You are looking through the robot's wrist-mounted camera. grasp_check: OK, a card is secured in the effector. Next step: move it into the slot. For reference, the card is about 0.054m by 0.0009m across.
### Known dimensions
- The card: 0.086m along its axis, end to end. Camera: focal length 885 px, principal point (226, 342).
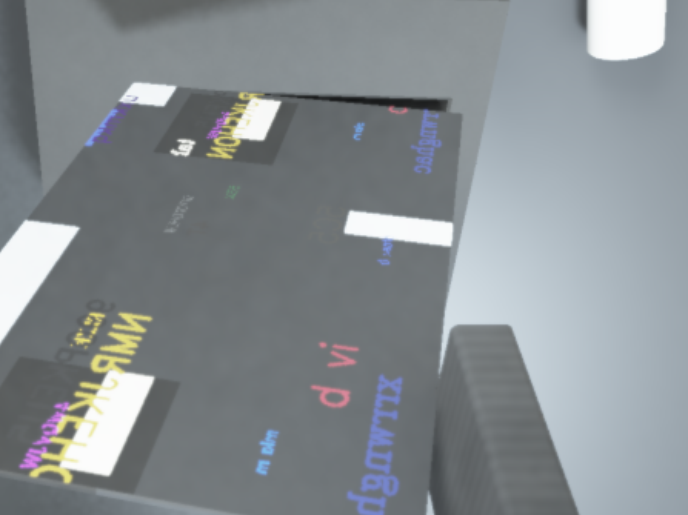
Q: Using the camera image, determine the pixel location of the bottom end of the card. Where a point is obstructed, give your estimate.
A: (292, 99)

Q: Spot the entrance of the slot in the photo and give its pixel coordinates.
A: (292, 103)

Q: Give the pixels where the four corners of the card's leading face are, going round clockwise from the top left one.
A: (142, 82), (453, 112), (452, 117), (142, 88)

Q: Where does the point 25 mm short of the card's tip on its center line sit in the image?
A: (260, 173)

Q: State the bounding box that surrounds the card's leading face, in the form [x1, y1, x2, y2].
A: [142, 82, 453, 117]

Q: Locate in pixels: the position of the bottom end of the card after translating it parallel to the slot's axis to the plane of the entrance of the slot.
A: (287, 70)

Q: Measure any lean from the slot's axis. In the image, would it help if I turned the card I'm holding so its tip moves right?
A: No

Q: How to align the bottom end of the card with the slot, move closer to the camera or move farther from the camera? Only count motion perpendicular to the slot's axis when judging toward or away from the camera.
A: farther

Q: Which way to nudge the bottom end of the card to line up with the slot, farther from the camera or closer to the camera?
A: farther

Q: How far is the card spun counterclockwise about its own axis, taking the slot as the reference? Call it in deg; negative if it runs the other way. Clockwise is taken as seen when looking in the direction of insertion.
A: 1.9

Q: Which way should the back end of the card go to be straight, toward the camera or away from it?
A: Toward the camera, by 1.5°.

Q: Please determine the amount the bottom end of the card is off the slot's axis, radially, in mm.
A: 6
